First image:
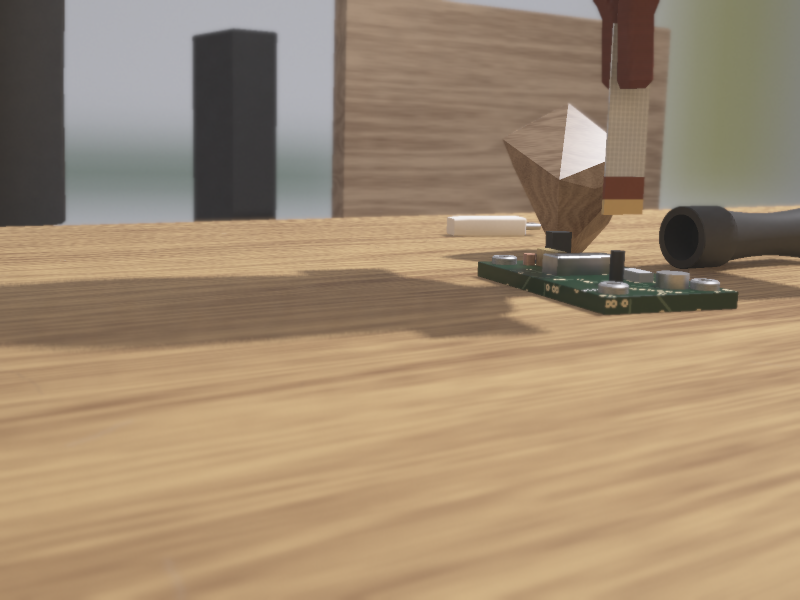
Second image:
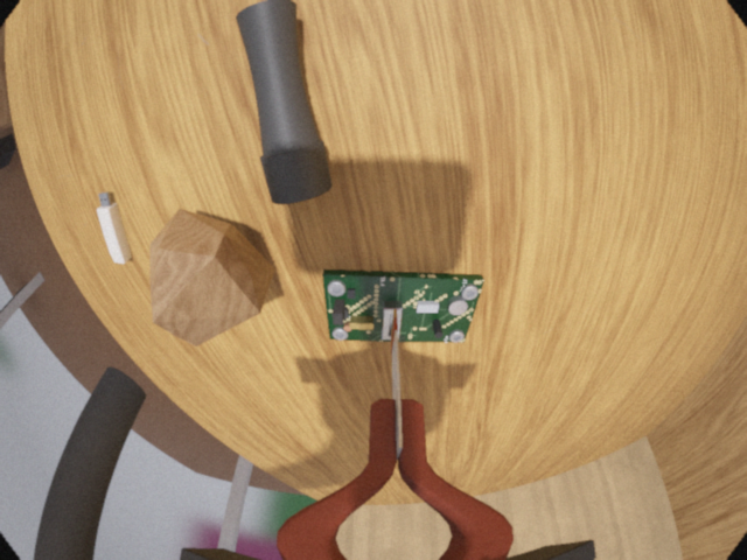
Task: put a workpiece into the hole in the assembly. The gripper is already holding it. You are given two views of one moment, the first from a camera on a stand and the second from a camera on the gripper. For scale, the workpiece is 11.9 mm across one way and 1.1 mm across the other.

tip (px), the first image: (622, 214)
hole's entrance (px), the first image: (580, 254)
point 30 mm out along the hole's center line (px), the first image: (587, 138)
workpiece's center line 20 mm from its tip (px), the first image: (626, 138)
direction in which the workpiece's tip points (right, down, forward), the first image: [-0.03, 0.99, 0.16]
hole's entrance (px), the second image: (391, 325)
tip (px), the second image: (393, 321)
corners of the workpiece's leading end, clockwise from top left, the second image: (393, 309), (396, 309), (393, 333), (390, 333)
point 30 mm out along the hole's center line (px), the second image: (393, 387)
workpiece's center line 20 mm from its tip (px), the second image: (395, 366)
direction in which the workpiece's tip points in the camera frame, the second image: [0.03, -0.58, 0.81]
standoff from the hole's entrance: 10 mm
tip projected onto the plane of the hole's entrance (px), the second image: (392, 303)
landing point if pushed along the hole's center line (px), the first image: (619, 253)

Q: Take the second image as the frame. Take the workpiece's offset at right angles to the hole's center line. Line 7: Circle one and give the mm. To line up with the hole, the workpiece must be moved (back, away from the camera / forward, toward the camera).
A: Back, away from the camera, 12 mm

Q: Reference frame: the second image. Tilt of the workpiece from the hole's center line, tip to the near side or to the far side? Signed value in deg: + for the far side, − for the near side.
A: 0

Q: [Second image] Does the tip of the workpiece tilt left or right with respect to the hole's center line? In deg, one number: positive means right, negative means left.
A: 0
